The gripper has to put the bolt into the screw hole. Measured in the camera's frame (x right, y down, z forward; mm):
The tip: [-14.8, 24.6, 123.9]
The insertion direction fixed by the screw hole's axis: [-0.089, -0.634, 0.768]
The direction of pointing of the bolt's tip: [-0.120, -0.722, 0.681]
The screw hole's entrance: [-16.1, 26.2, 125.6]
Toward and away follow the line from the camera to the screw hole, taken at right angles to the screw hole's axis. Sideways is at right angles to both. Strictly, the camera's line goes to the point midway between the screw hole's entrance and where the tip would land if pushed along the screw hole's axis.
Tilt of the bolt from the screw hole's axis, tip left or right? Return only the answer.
Left

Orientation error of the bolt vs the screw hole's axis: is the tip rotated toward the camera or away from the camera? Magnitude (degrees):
Toward, 7°

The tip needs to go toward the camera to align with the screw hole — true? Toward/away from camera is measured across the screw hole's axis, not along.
No

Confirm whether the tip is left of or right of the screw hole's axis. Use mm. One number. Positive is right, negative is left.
1.1
